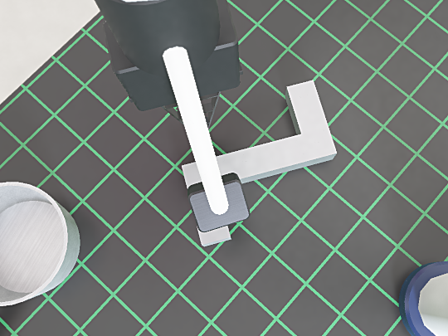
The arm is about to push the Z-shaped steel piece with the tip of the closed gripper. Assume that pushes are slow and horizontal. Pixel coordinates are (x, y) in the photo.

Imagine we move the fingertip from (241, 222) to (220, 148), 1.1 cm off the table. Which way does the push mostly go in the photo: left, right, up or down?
up

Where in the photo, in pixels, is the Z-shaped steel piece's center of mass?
(259, 162)

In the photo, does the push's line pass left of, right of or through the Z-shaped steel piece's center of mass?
Left of it

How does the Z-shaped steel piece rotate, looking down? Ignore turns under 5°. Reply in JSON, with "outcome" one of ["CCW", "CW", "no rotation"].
{"outcome": "CW"}
